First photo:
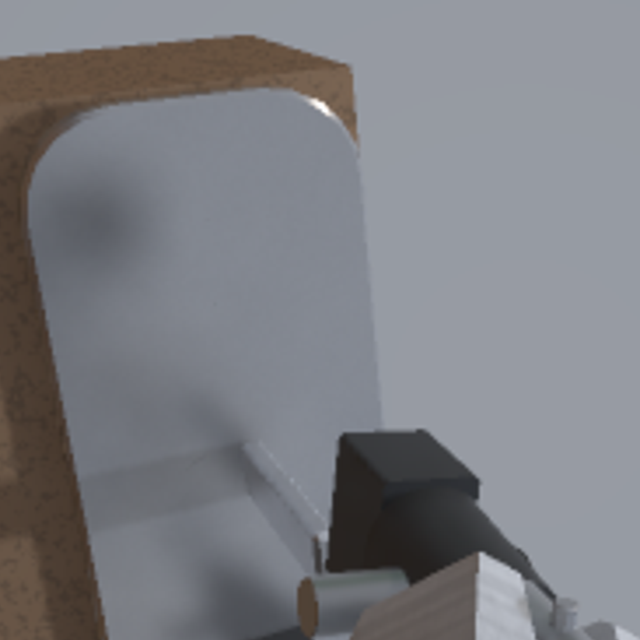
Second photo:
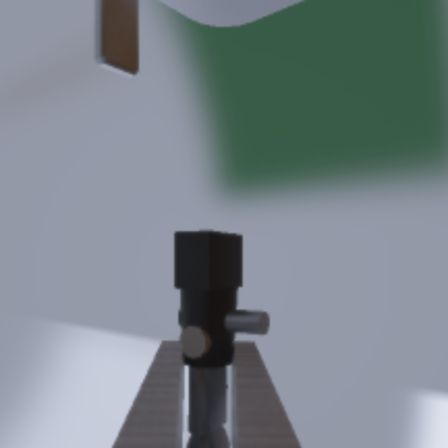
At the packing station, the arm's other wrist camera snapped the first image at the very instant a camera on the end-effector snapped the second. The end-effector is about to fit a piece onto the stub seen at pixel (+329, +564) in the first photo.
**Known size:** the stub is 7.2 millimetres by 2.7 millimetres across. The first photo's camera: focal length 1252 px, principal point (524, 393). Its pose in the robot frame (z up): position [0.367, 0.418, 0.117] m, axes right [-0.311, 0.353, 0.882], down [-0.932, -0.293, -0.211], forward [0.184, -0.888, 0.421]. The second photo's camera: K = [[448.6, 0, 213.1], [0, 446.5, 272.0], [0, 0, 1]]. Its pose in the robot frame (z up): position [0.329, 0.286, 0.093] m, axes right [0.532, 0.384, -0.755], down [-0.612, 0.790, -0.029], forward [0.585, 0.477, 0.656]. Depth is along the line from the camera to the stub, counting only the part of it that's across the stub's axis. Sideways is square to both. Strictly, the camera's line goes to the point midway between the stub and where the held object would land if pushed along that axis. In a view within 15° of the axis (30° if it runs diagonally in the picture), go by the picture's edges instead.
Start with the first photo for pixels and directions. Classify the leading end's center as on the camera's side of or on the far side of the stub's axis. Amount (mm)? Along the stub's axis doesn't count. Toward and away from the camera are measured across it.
camera's side, 17.9 mm
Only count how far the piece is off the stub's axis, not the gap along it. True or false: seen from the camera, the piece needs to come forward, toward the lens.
False
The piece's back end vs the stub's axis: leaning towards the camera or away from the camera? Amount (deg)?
0 degrees
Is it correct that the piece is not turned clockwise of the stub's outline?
No
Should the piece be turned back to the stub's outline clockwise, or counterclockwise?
counterclockwise
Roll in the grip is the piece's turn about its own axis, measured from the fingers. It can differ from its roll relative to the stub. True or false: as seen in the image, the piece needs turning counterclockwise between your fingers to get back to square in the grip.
False
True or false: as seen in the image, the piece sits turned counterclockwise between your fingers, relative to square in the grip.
True
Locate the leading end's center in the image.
(375, 500)
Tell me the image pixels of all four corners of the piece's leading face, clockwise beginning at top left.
(337, 431), (428, 428), (411, 564), (323, 573)
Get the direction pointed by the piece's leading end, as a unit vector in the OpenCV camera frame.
[-0.46, -0.33, 0.82]
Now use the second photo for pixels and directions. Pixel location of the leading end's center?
(209, 233)
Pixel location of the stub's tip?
(117, 70)
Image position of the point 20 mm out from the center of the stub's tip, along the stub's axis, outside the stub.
(116, 200)
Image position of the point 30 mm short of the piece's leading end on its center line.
(208, 394)
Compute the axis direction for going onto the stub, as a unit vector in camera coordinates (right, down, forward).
[0.01, -1.00, -0.03]
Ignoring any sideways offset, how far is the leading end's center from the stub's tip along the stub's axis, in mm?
24.3 mm
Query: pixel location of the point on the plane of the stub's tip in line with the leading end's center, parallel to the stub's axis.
(211, 100)
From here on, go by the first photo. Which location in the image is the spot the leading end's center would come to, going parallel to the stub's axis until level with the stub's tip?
(283, 402)
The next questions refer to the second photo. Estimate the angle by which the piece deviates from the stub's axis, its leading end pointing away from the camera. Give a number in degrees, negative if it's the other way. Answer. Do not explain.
1
